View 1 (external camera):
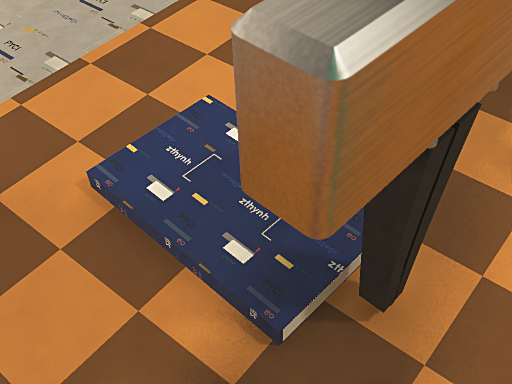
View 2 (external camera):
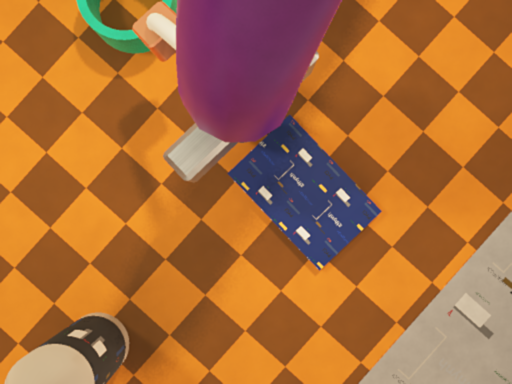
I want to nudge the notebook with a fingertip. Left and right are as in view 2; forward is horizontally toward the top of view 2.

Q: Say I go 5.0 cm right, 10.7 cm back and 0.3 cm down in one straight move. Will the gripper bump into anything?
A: Yes
